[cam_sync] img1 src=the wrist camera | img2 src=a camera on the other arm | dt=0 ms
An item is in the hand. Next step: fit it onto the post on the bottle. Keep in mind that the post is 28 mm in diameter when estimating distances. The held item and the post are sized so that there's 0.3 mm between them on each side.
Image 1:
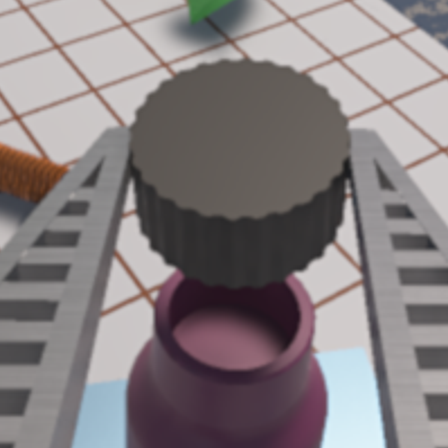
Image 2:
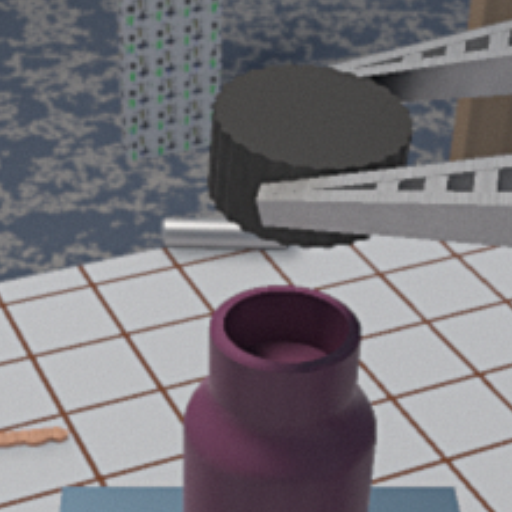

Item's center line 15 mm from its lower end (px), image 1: (239, 131)

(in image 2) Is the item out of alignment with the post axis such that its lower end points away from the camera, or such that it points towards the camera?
Away

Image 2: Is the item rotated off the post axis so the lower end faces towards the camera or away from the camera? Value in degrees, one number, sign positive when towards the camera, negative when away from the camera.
-4
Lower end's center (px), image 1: (240, 200)
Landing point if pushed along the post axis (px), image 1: (230, 319)

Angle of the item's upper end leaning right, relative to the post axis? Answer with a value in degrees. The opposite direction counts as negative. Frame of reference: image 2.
3

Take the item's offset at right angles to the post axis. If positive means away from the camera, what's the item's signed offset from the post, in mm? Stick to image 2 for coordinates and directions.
-0.9 mm
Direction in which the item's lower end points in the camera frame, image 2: [-0.08, 0.74, 0.67]
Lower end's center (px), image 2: (303, 191)
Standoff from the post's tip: 28.3 mm
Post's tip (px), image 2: (285, 325)
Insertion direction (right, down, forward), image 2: [-0.03, 0.79, 0.61]
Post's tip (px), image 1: (234, 311)
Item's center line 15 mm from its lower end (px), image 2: (313, 114)
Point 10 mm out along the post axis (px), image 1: (238, 272)
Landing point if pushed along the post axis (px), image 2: (294, 328)
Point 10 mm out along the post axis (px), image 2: (288, 279)

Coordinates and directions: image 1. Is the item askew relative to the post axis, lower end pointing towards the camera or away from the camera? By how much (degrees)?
Away, 4°

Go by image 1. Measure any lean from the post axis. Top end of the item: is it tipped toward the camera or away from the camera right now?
toward
